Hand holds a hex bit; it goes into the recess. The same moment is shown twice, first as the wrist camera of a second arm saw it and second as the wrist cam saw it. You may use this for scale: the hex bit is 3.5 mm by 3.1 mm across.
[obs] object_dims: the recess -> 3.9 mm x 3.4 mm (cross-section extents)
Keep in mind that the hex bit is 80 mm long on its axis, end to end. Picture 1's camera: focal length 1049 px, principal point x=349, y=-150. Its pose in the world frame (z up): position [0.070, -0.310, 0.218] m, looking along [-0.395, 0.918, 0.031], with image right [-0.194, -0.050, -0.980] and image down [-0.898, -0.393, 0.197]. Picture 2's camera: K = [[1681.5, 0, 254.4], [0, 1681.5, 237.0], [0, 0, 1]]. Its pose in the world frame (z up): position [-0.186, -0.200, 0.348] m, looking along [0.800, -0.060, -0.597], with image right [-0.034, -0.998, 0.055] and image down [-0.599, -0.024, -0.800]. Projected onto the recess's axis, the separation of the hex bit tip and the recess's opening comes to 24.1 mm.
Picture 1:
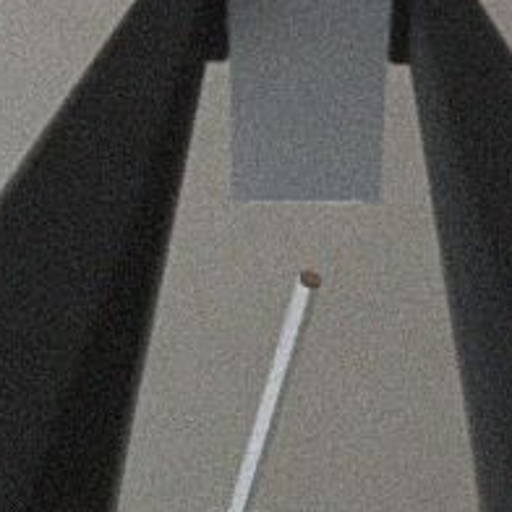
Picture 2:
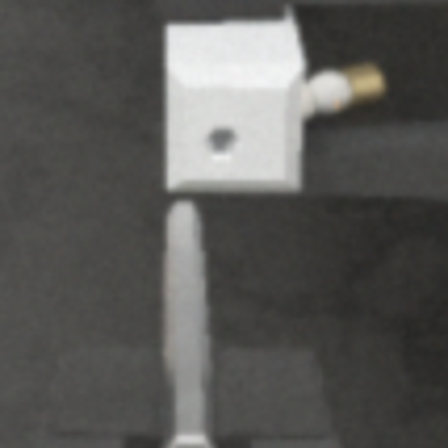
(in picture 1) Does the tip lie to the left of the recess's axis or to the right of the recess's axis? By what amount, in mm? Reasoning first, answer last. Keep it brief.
Tip at x=310, y=278, recess at x=316, y=157
Gap along the axis ≈ 24.1 mm
Pushed straight in, it lands at x=313, y=132
Its miss has a component of 3.1 px to the left
Scale that way ≈ 8.11 px/mm
Offset = 3.1 / 8.11 = 0.4 mm
=> 0.4 mm left

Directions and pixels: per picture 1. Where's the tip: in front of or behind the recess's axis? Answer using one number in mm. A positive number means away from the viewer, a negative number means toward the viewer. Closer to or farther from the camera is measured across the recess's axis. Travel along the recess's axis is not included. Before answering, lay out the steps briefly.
Picture 1: tip at x=310, y=278, recess at x=316, y=157
Picture 2: tip at x=183, y=216, recess at x=221, y=142
Let g be the gap along the axis, d the offset away from picture 1's camera, and s the offset to the right in picture 1
s ≈ -0.4 mm
In picture 1 it looks 15.5 mm out along the axis: 0.77 g - 0.64 d = 15.5
In picture 2 it looks -4.8 mm across the axis (right is positive): -1.0 d - 0.07 s = -4.8
Solving: g = 24.1 mm, d = 4.8 mm
=> 4.8

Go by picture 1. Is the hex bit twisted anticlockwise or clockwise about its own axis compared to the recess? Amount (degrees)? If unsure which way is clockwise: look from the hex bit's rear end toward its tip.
Hard to tell from this view: somewhere between 16 degrees clockwise and 16 degrees anticlockwise. A closer look or another angle would help.

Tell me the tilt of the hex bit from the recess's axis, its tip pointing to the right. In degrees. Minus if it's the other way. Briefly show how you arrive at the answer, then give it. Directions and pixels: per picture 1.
Tip at x=310, y=278
30 mm back along its center line: x=263, y=431
If it were straight, that would be at x=306, y=434
The difference has a component of 42.8 px to the left
At about 6.88 px/mm, that's 42.8 / 6.88 = 6.2 mm
Its rear end leans asin(6.2 / 30) = 12° that way, so its tip points to the right
=> 12
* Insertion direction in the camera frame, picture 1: [0.03, -0.92, -0.39]
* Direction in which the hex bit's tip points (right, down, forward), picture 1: [0.24, -0.89, -0.38]
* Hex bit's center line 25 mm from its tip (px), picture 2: x=184, y=267
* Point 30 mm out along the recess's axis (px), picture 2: x=228, y=241
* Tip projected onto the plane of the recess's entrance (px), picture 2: x=182, y=139
